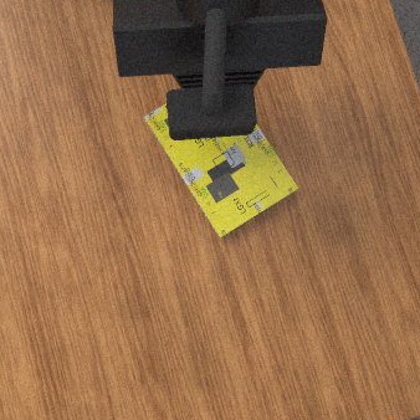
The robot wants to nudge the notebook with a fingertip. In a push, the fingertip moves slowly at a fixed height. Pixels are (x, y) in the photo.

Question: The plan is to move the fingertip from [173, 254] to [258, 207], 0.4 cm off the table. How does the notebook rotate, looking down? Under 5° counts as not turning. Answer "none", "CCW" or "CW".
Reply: CCW
